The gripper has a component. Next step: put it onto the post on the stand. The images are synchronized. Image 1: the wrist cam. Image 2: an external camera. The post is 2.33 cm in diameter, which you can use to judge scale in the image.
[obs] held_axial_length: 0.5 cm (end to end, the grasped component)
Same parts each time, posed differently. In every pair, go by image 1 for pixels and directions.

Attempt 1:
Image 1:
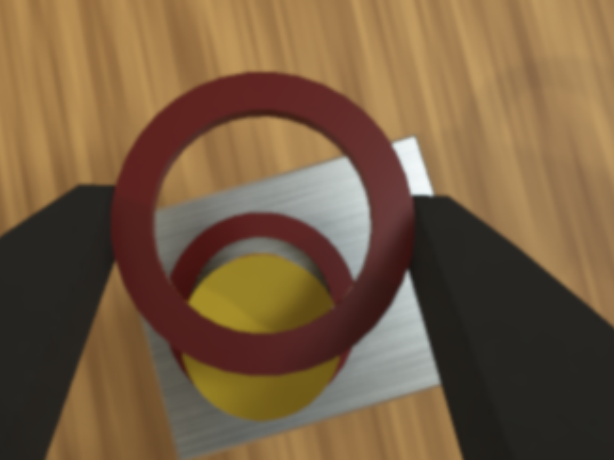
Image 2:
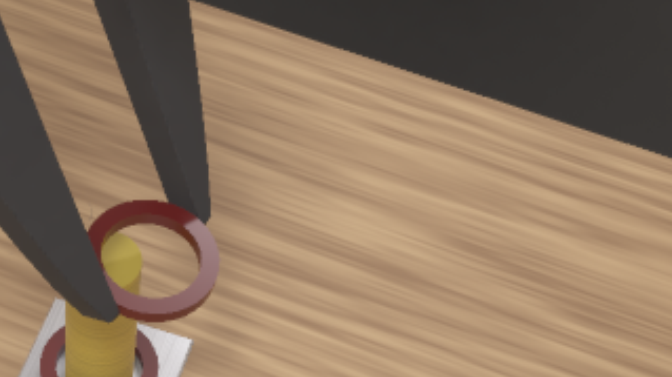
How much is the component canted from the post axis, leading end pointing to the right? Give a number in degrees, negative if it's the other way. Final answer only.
0
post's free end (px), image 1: (261, 337)
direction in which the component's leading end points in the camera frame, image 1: [0.01, 0.24, 0.97]

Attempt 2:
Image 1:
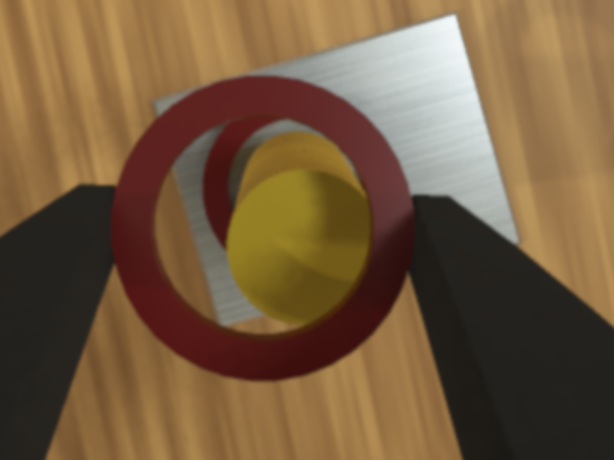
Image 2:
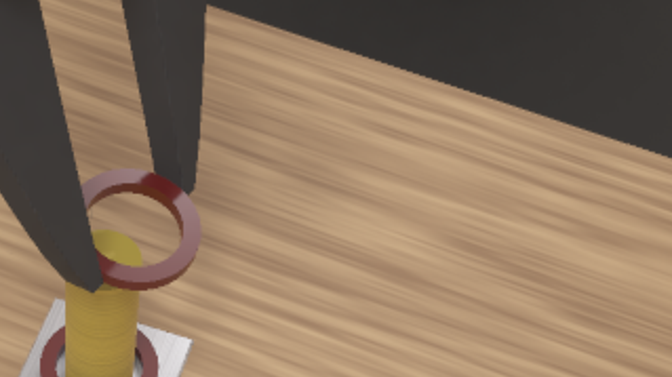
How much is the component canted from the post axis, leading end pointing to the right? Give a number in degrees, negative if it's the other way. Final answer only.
0
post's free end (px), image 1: (305, 247)
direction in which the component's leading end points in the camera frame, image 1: [0.03, 0.08, 1.00]
